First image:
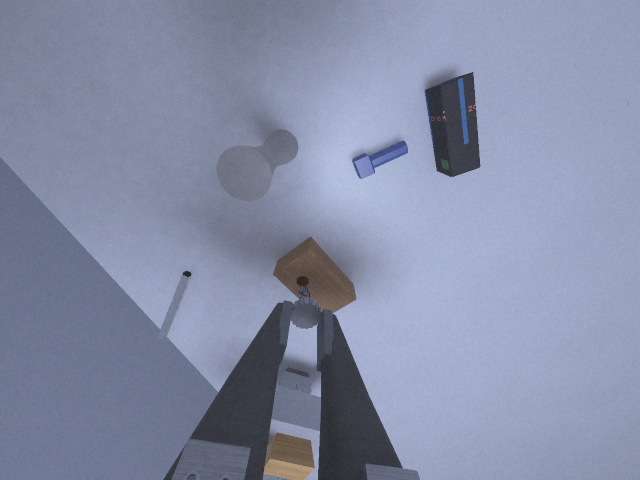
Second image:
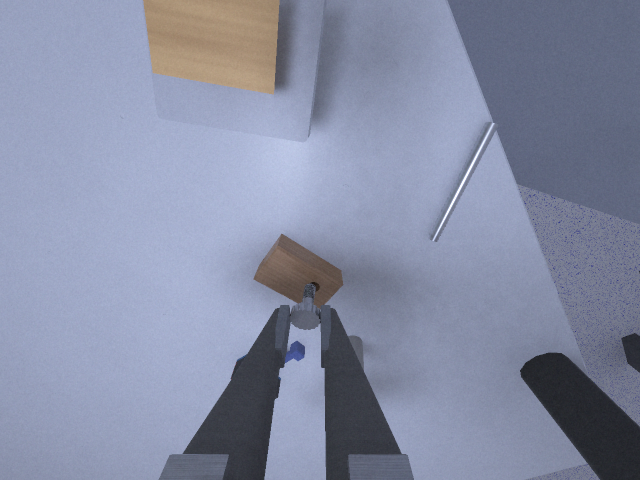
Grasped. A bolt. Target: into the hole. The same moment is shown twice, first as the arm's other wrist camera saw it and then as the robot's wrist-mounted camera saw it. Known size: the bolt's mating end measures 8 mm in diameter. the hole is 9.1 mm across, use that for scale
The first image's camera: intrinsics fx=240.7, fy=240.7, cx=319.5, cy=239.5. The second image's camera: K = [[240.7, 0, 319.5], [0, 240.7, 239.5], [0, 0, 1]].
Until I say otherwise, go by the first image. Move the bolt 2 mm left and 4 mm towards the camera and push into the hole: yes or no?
No. Tilt the bolt's rear end 6° left and 6° away from the camera, pivoting on its tip. Then make that move, and push it straight in.
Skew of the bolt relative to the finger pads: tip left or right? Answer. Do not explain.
Left
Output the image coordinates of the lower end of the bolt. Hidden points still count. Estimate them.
(303, 290)
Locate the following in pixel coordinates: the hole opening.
(302, 281)
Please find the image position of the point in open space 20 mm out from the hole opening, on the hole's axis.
(300, 300)
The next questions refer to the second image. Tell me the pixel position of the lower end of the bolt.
(310, 287)
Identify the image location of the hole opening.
(313, 287)
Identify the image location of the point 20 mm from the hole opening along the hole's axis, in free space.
(312, 306)
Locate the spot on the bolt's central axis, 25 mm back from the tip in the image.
(305, 316)
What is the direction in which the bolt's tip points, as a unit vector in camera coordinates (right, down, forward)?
[0.08, -0.55, 0.83]
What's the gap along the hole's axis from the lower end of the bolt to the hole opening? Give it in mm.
5 mm
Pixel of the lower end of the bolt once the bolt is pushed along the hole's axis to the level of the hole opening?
(310, 282)
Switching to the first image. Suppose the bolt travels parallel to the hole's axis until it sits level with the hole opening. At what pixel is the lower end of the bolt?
(304, 286)
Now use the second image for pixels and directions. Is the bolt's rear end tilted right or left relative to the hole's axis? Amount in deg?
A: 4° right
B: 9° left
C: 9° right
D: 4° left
D
